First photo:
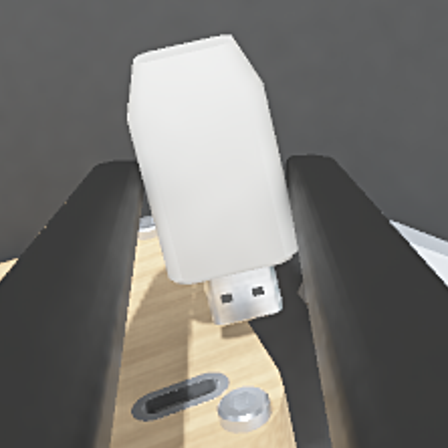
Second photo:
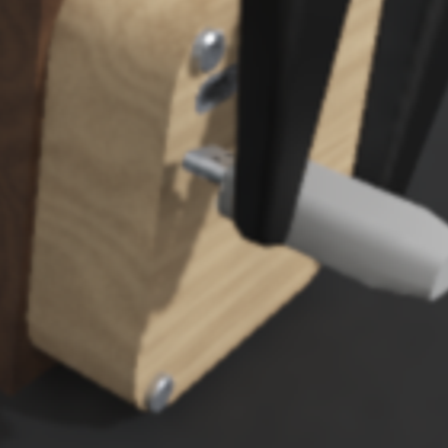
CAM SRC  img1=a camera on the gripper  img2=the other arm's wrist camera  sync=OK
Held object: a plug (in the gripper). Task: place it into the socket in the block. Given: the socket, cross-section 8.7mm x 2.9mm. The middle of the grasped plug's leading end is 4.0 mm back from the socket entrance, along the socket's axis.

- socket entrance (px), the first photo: x=181, y=396
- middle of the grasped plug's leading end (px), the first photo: x=248, y=315
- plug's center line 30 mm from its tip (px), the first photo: x=188, y=69
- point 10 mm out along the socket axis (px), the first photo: x=161, y=314
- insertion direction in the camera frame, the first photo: [0.19, 0.96, 0.20]
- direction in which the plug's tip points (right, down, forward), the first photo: [0.22, 0.96, 0.19]
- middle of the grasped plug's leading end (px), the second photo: x=197, y=156
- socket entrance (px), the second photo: x=218, y=87
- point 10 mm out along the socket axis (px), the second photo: x=287, y=115
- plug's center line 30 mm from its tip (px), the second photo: x=430, y=261
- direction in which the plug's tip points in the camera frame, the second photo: [-0.80, -0.34, 0.49]
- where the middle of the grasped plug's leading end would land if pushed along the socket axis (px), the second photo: x=170, y=144
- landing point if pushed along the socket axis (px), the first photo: x=255, y=346
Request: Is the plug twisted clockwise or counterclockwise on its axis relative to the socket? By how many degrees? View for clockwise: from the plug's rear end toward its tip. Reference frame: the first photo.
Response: clockwise, 15 degrees
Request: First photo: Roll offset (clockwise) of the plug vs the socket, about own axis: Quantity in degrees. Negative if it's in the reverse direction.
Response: 15
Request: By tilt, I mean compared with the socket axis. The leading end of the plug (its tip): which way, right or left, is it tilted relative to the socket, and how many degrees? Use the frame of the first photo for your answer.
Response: Right, 2°
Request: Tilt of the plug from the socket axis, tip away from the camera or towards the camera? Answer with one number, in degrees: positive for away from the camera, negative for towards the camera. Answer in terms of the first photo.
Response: -1
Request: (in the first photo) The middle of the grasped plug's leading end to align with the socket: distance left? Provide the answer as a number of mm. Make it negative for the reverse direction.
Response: 9.3
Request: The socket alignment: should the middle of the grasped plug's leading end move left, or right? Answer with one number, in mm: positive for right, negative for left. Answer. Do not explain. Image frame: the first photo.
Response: -9.3
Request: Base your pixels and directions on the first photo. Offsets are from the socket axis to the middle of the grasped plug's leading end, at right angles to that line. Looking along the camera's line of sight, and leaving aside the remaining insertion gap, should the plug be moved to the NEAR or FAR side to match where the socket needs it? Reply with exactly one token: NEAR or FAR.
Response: NEAR
